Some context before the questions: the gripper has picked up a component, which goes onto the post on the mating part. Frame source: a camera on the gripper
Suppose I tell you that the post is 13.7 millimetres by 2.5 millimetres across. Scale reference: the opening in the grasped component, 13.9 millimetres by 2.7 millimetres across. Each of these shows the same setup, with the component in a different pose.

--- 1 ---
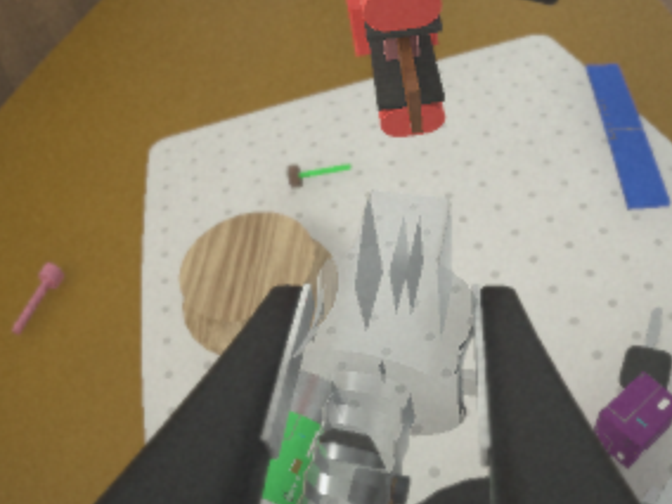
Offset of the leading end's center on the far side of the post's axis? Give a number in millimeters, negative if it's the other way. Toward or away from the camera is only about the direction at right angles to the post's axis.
-1.7
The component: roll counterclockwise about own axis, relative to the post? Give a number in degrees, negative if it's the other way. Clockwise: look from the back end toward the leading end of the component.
0.0

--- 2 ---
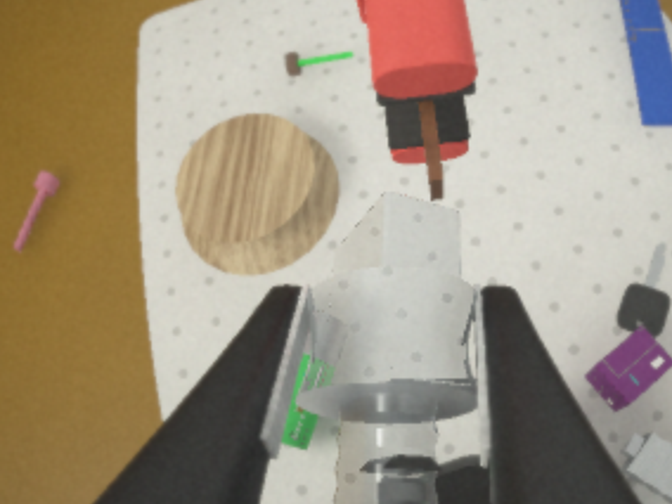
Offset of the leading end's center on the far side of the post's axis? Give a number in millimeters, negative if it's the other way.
1.7
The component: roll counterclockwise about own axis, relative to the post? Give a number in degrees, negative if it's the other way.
-29.7

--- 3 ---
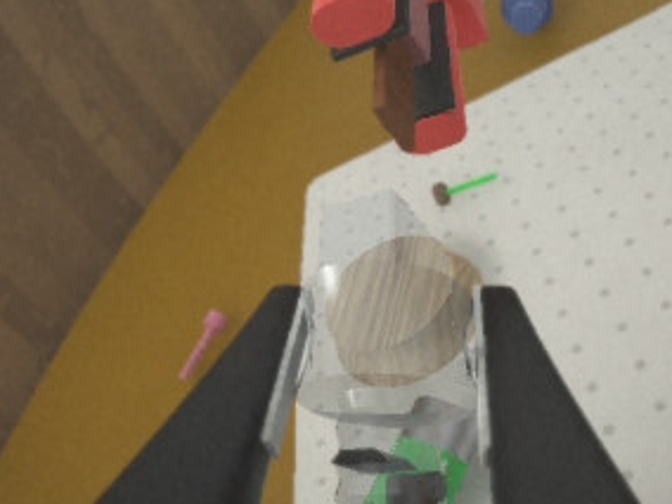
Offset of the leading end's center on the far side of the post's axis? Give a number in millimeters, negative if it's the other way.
7.2
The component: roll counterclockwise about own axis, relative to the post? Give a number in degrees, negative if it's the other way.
-1.2

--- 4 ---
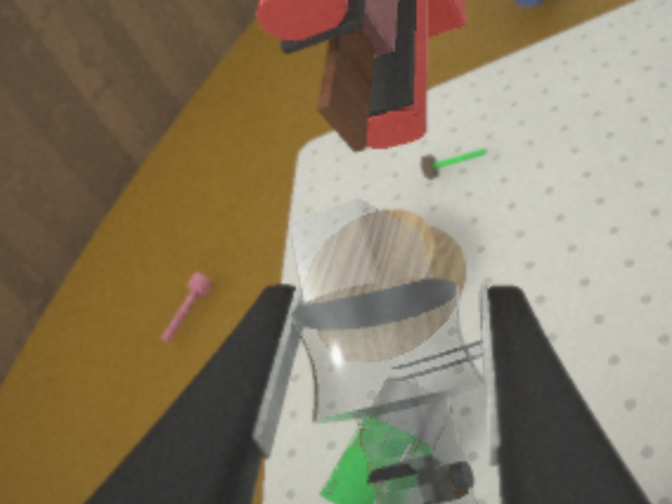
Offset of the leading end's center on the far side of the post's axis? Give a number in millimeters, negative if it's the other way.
7.3
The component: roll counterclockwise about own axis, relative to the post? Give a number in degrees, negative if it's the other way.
1.3

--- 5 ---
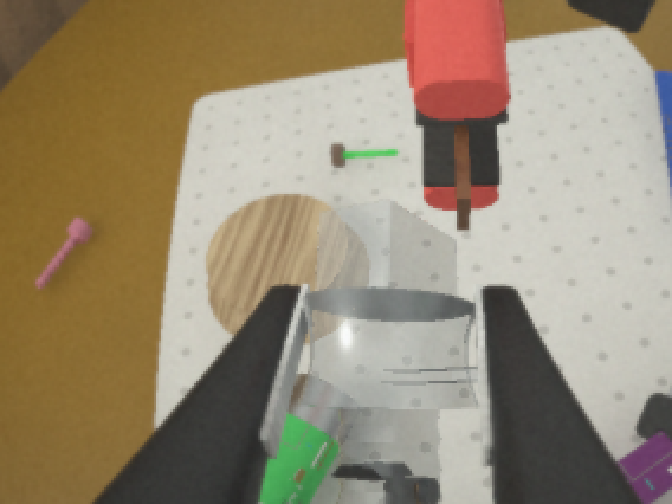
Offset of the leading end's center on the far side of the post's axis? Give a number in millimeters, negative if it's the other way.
-4.8
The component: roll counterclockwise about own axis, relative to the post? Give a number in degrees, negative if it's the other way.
24.6

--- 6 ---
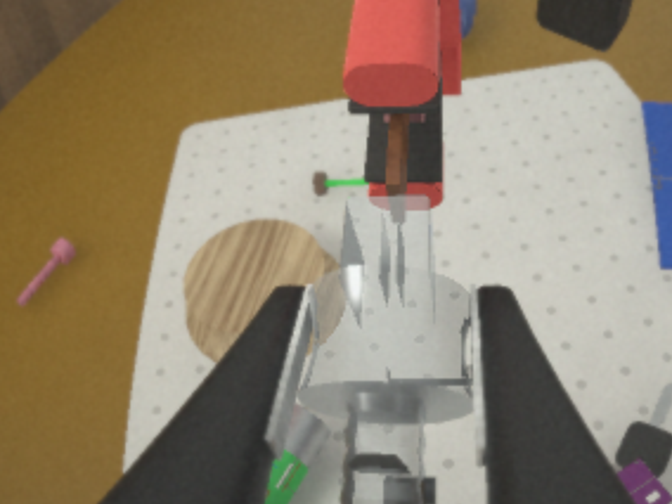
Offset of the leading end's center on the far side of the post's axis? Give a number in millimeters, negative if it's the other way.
0.0
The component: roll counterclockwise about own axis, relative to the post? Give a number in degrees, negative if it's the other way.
0.0

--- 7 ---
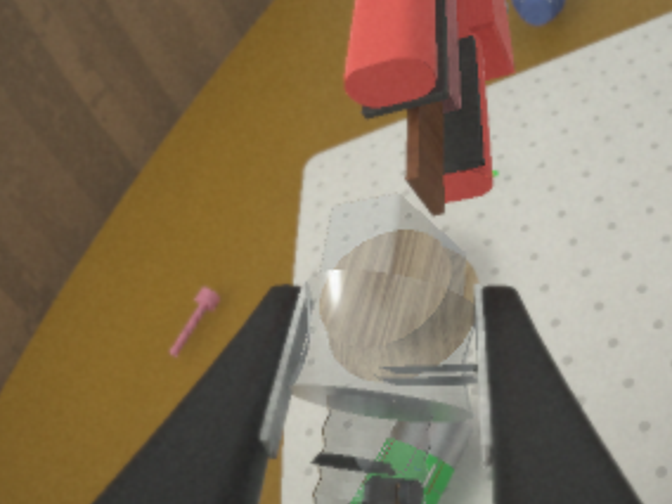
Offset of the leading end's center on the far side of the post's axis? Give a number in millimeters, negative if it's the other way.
-0.6
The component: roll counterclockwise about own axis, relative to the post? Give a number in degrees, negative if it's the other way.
7.3

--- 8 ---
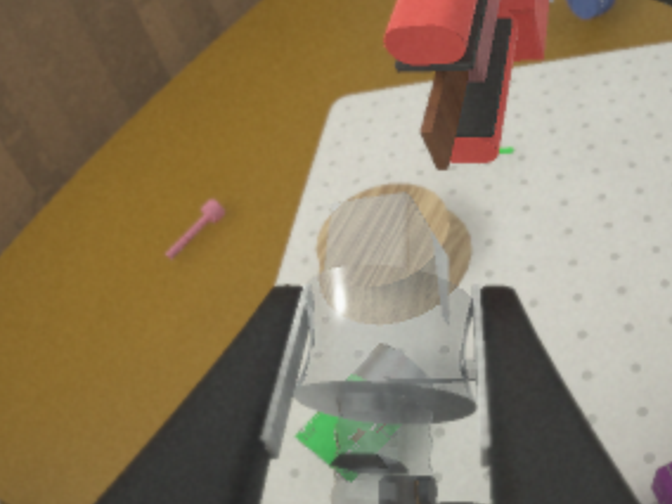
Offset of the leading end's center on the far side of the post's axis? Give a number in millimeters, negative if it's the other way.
-5.9
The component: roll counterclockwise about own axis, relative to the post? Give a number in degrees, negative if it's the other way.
1.3
